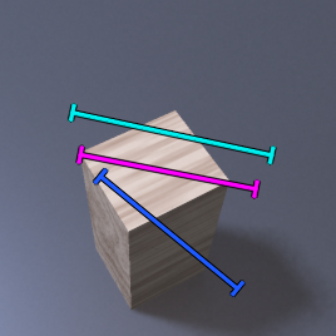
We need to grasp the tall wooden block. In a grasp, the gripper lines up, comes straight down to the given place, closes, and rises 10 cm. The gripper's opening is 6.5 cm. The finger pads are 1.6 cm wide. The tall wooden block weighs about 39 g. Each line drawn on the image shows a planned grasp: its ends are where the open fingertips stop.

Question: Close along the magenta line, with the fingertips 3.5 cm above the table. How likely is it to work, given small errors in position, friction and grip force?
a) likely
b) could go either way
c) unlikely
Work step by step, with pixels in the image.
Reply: Open fingertips: [80, 154] and [255, 189]
Way in: clear.
The fingers overlap it by 3.2 cm from their tips.
They meet a corner or a slope.
That's too steep for friction to hold.
Answer: c
